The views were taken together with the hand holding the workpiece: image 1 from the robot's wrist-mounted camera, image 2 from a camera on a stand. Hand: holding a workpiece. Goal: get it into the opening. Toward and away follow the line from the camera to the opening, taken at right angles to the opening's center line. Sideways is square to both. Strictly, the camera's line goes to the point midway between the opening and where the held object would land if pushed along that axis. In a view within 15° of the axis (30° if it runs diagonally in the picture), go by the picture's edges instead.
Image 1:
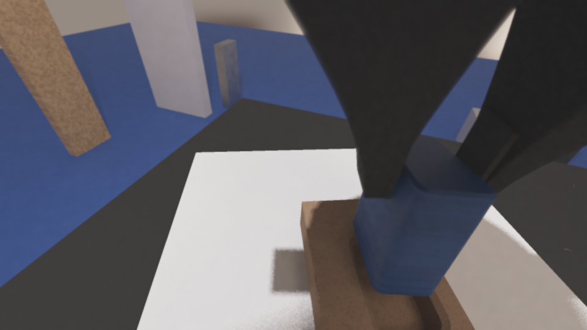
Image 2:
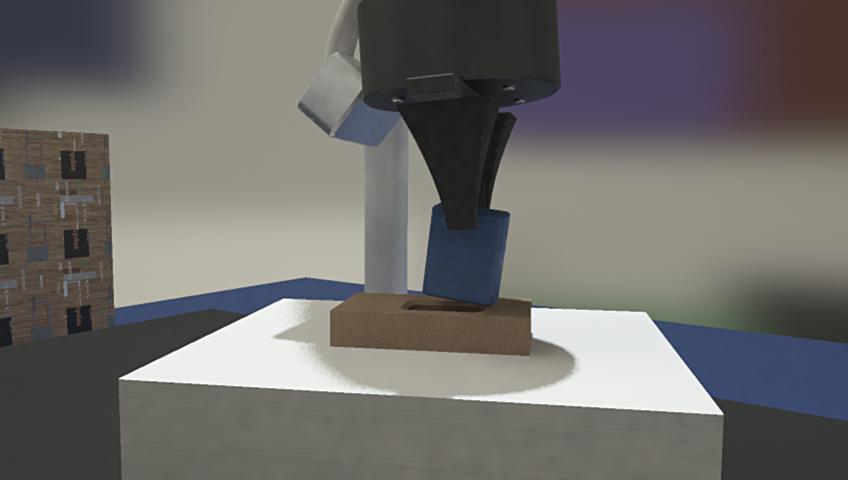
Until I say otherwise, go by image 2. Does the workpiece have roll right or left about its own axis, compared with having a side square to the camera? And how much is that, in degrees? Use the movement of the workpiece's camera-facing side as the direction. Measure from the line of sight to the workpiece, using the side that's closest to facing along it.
left, 10.2°
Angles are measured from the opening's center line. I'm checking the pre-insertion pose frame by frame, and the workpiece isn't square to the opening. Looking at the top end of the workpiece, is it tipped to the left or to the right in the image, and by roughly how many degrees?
To the right, about 6.6°
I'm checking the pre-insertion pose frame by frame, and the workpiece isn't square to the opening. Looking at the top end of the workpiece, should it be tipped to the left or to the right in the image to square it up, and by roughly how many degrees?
To the left, about 6.6°
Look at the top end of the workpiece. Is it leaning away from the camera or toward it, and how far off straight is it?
Toward the camera, 5.5 degrees
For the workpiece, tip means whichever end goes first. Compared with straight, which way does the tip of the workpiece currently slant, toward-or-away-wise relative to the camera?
Away from the camera
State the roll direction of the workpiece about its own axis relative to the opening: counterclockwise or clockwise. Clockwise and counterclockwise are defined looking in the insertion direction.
clockwise
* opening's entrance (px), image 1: [393, 278]
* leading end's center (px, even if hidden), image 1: [387, 253]
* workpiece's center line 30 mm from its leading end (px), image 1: [419, 181]
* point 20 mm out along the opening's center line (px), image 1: [414, 243]
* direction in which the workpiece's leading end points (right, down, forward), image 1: [-0.11, 0.85, 0.52]
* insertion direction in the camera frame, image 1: [-0.04, 0.78, 0.63]
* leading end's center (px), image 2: [460, 295]
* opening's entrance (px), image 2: [444, 305]
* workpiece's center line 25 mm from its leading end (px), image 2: [468, 238]
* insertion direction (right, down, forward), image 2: [-0.01, 1.00, 0.09]
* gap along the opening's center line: 4.4 mm
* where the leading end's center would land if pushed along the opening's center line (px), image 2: [460, 306]
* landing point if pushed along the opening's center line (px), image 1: [383, 260]
